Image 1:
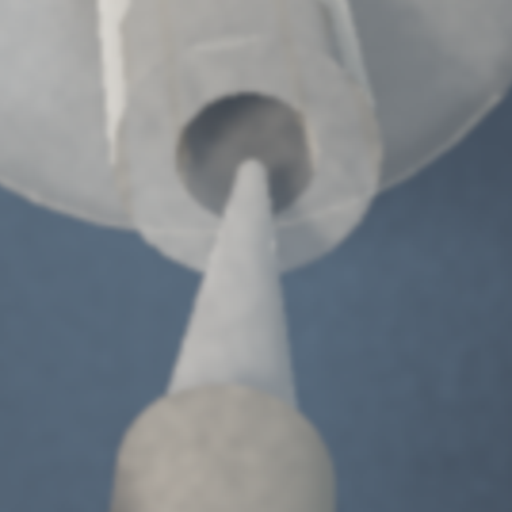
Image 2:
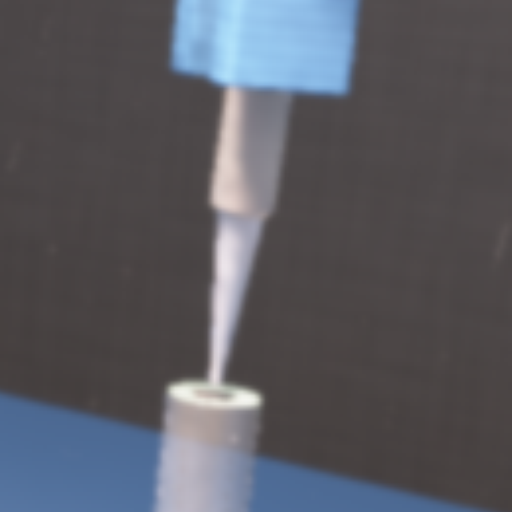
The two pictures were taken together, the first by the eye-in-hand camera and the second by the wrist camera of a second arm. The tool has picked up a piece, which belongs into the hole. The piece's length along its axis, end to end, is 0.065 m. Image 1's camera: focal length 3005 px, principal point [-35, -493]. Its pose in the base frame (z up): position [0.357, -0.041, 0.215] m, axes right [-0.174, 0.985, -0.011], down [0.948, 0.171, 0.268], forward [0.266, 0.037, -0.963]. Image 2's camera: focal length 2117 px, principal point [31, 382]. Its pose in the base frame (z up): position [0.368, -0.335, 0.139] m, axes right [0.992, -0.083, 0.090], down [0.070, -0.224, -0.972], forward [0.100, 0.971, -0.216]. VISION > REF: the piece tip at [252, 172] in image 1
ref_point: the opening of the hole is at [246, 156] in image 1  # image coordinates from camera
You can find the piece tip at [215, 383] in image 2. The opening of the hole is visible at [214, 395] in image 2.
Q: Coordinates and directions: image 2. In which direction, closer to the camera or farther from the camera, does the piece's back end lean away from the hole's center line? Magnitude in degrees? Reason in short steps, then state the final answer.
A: If it were straight, the piece would be seen about 78° from end-on
It's seen about 71° from end-on
Its back end leans 78 - 71 = 7° closer to the camera, so its leading end points farther from the camera
Answer: closer, 7 deg
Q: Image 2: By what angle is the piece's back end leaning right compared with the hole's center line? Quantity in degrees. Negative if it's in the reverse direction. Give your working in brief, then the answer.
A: Leading end at [215, 383]
30 mm back along its center line: [243, 199]
If it were straight, that would be at [236, 194]
The difference has a component of 7.1 px right
At about 6.54 px/mm, that's 7.1 / 6.54 = 1.1 mm
Its back end leans asin(1.1 / 30) = 2° that way, so its leading end points left
Answer: +2
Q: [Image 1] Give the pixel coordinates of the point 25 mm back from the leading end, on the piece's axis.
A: [229, 431]
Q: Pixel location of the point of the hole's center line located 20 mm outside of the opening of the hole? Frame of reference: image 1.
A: [280, 356]
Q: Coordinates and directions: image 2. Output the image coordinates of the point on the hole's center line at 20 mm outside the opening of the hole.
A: [228, 270]
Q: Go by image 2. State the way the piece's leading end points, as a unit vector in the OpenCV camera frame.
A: [-0.11, 0.94, 0.33]
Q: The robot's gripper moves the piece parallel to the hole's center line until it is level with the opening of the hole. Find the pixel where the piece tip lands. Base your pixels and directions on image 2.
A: [214, 394]
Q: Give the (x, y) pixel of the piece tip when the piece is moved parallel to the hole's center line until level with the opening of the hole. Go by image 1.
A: [249, 156]
